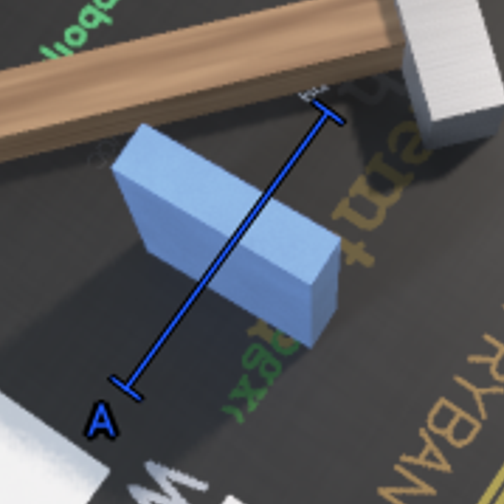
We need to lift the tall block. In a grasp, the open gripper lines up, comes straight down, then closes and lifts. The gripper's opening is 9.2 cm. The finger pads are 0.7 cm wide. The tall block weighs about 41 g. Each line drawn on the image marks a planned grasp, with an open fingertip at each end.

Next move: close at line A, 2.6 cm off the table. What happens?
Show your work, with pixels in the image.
Open fingertips: [126, 388] and [328, 111]
Way in: clear.
The fingers overlap it by 3.8 cm from their tips.
Width at the pads: 1.3 cm
Once gripped, the pads press on it head-on.
Weight: about 41 g
Center of mass: [234, 245], 0.2 cm horizontally from the middle of where it's gripped
The pads can hold that.
Answer: It's held firmly, and lifts cleanly.
